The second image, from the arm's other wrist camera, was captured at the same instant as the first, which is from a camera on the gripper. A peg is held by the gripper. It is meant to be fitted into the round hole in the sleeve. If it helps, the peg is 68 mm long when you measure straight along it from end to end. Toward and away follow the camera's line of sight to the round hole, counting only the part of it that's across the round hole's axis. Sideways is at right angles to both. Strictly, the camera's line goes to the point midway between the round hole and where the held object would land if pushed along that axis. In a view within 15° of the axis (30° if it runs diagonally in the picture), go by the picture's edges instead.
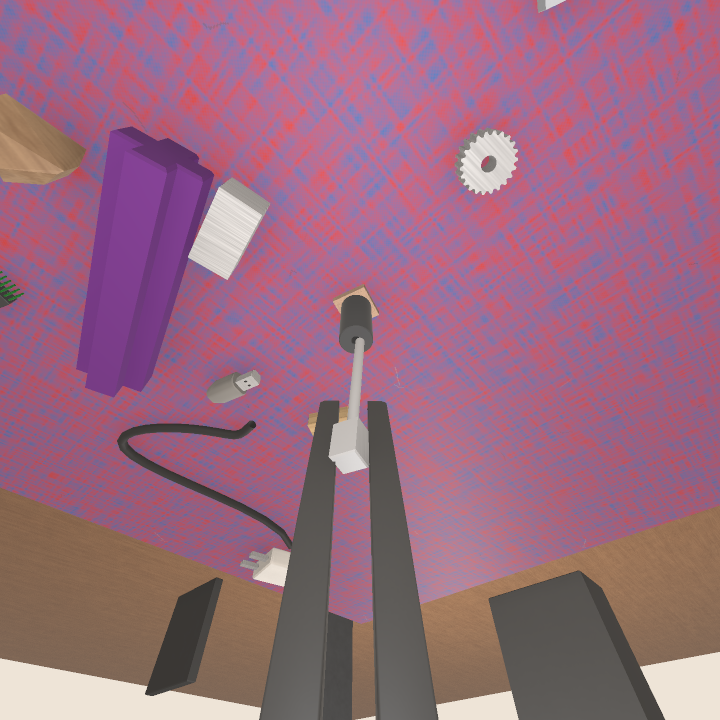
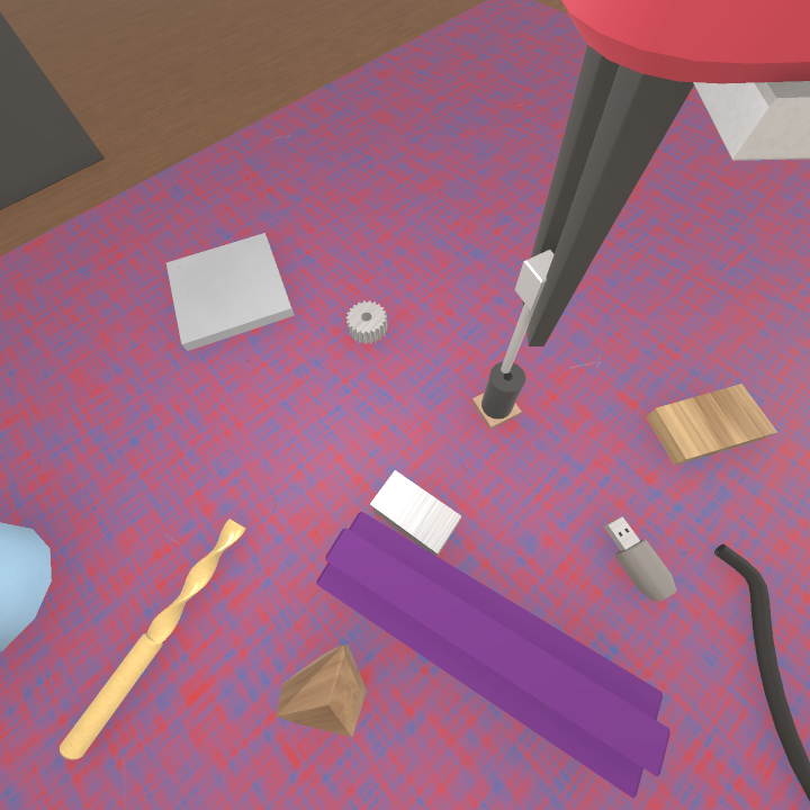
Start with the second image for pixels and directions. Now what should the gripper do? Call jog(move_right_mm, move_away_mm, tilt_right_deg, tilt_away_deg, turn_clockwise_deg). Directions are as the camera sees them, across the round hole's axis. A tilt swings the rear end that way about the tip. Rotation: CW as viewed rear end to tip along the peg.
jog(2.2, -1.1, -1, 3, 0)
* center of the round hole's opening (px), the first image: (356, 340)
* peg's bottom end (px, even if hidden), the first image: (360, 340)
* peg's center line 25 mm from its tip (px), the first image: (356, 375)
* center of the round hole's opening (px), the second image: (508, 376)
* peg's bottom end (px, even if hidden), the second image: (505, 369)
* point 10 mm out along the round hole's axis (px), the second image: (512, 364)
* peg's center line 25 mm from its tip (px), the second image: (516, 340)
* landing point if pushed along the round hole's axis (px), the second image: (504, 372)
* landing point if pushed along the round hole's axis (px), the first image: (360, 337)
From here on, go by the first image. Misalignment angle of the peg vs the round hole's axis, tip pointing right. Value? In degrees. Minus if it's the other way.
+3
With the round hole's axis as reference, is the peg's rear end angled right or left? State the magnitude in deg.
3° left
